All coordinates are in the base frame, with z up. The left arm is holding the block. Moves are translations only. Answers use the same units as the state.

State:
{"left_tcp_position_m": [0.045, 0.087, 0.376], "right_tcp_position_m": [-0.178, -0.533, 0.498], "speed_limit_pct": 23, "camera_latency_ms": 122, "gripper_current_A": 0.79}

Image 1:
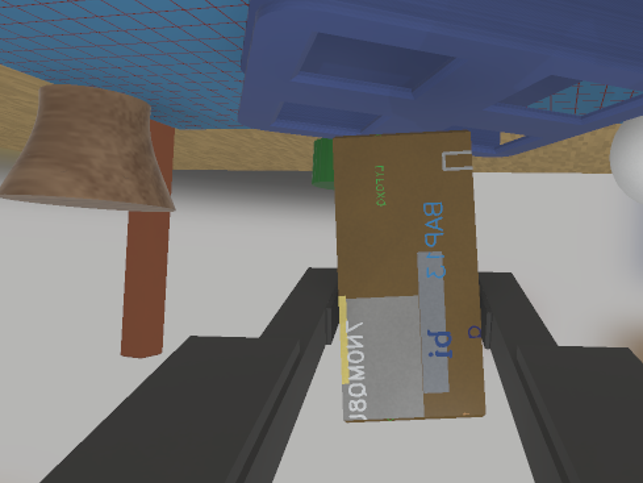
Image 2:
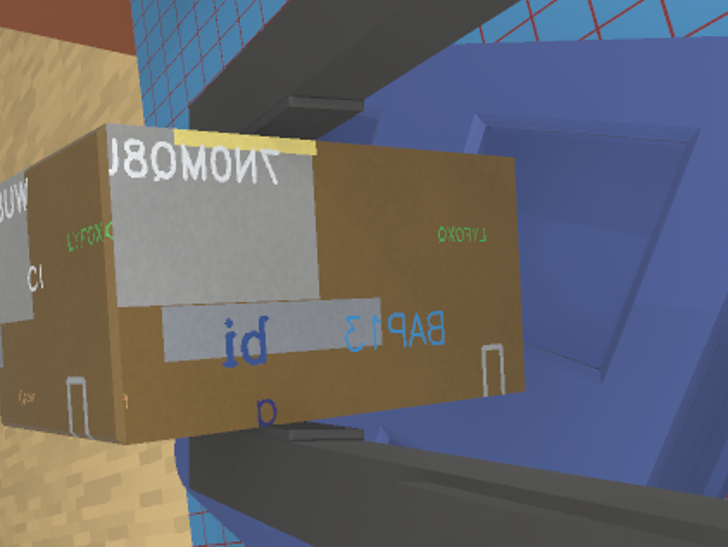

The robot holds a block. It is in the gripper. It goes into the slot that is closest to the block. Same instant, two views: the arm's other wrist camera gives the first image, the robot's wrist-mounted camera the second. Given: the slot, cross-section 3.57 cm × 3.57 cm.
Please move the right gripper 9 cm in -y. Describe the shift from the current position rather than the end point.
[0.000, -0.090, 0.000]
